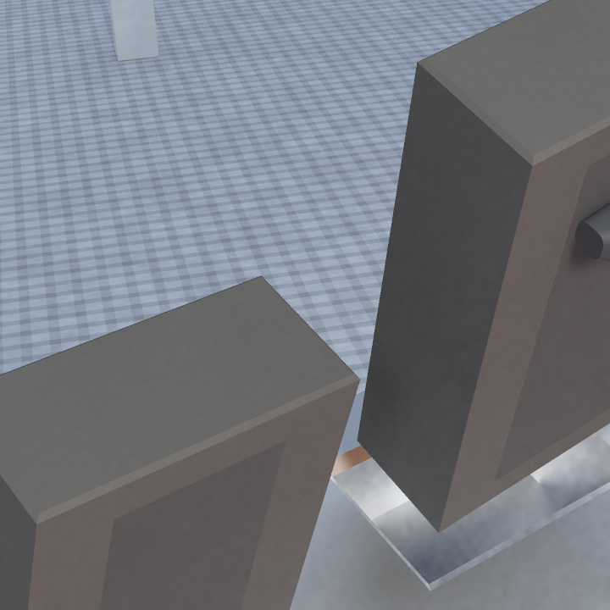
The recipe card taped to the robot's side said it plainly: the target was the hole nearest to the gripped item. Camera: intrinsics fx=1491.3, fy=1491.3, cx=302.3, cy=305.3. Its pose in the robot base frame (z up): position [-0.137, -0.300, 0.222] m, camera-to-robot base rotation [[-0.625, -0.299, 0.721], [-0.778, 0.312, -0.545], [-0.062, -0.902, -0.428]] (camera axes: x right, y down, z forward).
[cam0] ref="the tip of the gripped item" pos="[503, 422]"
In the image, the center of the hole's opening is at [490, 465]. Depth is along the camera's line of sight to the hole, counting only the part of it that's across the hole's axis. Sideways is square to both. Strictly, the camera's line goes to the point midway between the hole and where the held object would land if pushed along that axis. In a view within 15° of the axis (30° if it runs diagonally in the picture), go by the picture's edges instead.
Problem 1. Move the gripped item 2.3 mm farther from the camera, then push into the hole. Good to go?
Not yet. Swing the gripped item's back end 3.7° right and 9.6° farther from the camera, pivoting on its leading end. Then make that move, and push it straight in.
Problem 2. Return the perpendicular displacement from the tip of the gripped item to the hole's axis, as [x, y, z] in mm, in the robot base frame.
[0.6, -2.3, 0.3]
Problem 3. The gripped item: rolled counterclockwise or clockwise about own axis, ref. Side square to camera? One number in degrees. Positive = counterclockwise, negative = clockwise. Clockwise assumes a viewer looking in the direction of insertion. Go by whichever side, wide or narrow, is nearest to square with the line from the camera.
-35.8
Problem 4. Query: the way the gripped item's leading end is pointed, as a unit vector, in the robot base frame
[0.41, -0.18, -0.90]
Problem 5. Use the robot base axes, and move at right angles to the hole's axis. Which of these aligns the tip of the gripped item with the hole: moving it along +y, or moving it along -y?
-y
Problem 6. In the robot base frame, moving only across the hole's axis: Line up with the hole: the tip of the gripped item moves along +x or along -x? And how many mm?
+x, 0.6 mm
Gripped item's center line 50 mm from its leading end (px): [582, 147]
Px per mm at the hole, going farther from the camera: 5.3
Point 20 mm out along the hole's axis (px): [532, 363]
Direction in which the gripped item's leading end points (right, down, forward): [-0.06, 0.63, 0.77]
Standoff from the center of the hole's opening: 10.6 mm
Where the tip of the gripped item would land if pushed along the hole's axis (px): [481, 474]
